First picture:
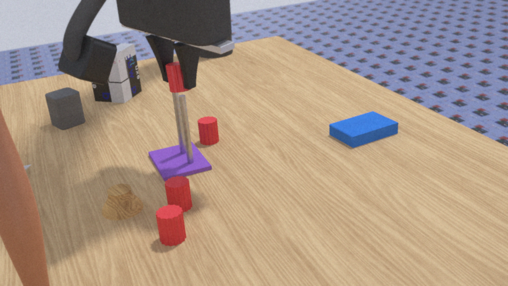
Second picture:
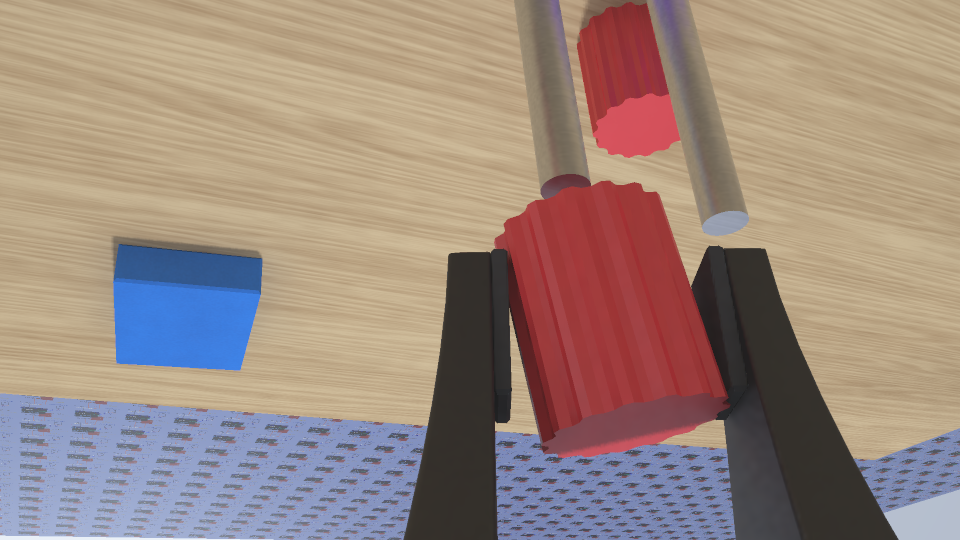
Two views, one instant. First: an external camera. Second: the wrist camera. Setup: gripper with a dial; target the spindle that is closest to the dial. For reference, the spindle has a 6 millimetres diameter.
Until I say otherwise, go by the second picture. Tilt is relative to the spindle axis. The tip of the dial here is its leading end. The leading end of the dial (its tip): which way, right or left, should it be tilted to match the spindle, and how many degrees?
Right, 6°
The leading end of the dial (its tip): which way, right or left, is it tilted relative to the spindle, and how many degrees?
Left, 6°
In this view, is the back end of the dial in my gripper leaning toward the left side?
No
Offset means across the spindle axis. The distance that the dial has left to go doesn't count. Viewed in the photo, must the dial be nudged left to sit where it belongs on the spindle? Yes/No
Yes
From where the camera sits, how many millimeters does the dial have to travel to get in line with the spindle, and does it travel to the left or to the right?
0.7 mm, to the left
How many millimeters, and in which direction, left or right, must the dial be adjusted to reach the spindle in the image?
0.7 mm, left
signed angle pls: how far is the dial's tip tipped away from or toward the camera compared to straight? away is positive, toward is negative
-4°
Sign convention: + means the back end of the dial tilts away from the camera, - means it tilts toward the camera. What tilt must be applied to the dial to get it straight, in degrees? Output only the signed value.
-4
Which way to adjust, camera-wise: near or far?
Near.
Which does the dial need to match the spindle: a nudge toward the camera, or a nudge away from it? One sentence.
It needs a nudge toward the camera.
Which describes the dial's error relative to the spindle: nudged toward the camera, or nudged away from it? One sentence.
It's nudged away from the camera.
